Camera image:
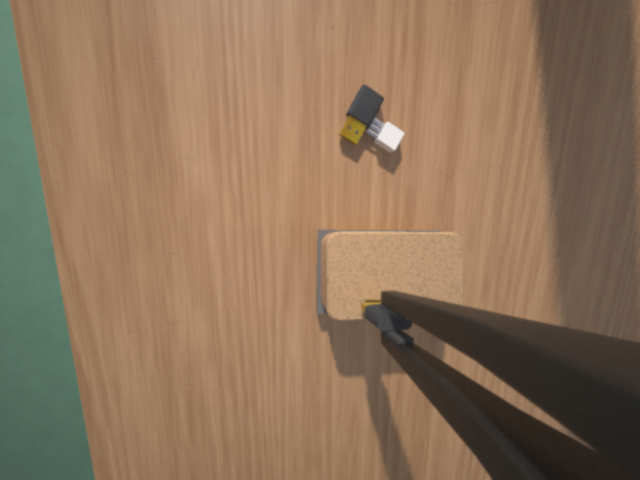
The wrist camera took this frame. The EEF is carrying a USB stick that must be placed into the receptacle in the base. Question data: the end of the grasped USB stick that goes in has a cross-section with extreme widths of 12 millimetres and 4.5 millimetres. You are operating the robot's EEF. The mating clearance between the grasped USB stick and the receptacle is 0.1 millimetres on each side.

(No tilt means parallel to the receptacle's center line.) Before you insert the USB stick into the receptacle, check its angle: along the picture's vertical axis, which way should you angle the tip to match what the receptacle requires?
Up
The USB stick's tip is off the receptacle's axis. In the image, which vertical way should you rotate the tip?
Up
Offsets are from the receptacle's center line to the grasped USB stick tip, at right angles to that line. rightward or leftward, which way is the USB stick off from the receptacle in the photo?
leftward
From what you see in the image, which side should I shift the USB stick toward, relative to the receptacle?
The right
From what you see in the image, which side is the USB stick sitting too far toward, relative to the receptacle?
The left
